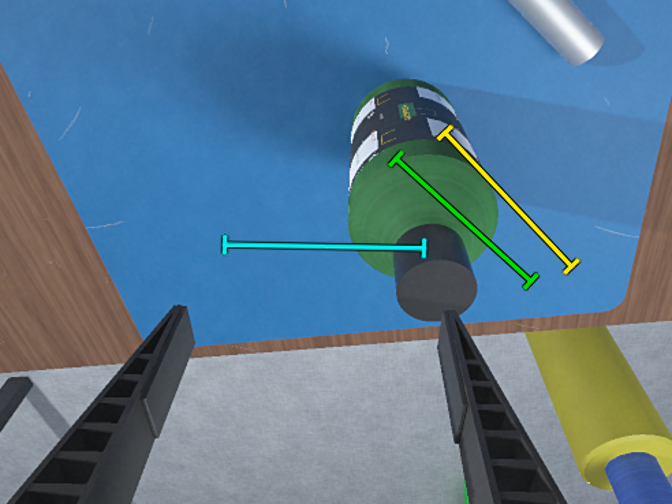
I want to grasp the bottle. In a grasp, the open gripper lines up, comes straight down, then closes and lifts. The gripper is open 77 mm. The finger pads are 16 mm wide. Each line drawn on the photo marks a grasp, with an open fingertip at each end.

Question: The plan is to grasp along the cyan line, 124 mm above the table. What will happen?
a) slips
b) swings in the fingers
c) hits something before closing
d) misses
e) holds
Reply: c
